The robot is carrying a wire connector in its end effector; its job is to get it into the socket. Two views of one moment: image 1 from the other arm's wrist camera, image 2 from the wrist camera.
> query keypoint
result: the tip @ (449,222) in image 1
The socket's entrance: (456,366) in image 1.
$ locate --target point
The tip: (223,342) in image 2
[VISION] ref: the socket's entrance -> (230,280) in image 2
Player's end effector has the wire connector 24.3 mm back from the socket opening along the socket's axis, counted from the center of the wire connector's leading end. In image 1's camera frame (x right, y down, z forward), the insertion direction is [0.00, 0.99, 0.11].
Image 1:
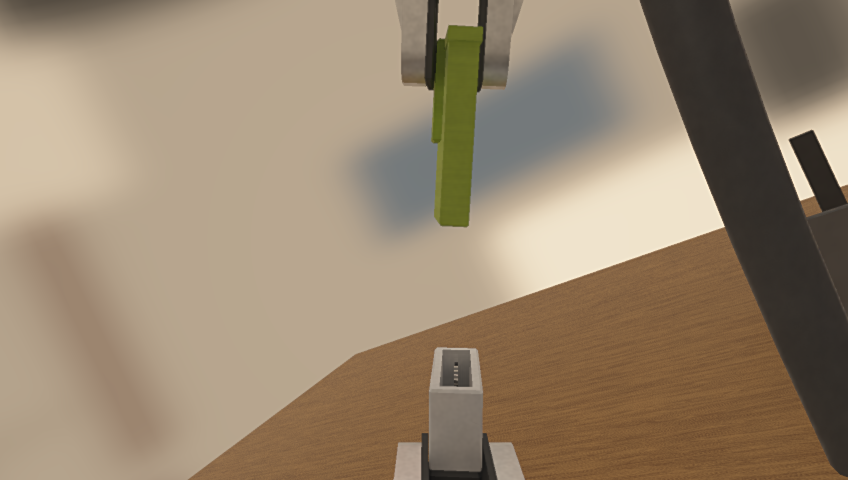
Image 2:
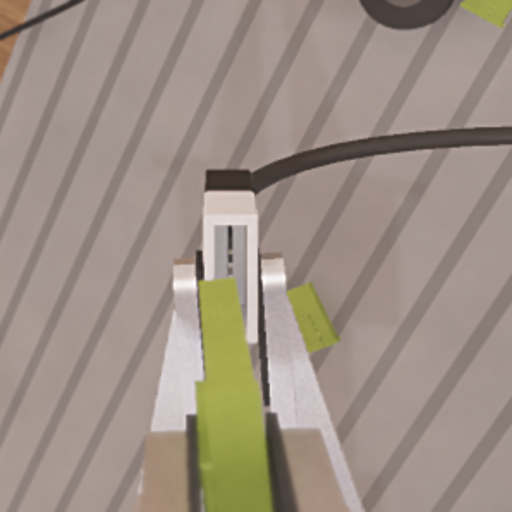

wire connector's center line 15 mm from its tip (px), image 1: (454,131)
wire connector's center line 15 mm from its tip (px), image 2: (231,406)
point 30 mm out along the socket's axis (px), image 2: (236,378)
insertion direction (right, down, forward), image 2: [0.03, -0.18, 0.98]
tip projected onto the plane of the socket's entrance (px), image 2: (221,270)
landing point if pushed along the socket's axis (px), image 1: (448,362)

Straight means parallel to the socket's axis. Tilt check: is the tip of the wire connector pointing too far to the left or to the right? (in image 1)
left

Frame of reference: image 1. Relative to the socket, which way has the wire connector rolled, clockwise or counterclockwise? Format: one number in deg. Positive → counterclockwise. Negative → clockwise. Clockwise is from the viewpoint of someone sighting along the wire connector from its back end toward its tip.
5

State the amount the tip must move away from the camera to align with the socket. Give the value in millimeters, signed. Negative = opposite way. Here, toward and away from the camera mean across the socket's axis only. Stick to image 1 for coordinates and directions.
-1.7

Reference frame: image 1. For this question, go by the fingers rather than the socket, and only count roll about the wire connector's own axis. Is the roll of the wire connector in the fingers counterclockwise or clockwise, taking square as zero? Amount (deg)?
5° counterclockwise

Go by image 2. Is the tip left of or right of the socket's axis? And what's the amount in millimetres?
1.3 mm left

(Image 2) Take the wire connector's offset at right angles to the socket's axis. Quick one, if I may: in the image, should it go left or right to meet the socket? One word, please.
right
